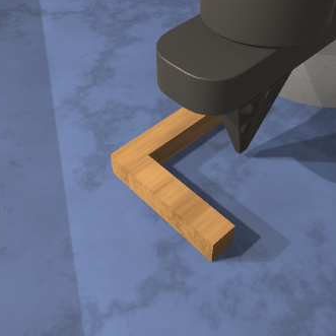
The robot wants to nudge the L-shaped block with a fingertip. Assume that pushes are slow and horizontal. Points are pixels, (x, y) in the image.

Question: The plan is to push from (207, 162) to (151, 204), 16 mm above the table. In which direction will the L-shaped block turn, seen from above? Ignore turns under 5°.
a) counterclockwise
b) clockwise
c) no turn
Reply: b

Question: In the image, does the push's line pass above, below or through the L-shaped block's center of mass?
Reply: Below it

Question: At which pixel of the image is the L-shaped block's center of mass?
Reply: (176, 160)

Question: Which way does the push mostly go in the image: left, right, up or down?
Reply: left
